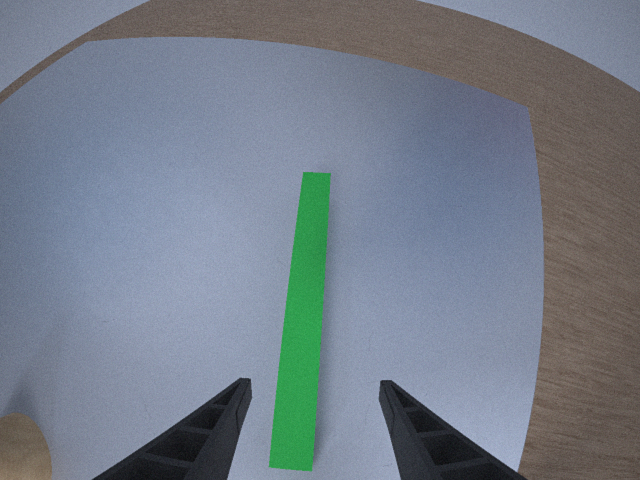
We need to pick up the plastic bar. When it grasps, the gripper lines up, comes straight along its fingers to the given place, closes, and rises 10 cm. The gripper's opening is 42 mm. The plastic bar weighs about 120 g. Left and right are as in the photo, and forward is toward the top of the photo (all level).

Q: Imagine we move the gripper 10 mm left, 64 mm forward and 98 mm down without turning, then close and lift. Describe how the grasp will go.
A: It's held firmly, and lifts cleanly.

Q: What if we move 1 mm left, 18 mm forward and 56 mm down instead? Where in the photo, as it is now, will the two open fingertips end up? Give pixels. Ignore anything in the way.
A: (271, 371) and (355, 373)

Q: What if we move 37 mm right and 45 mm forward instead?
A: (356, 272) and (457, 272)
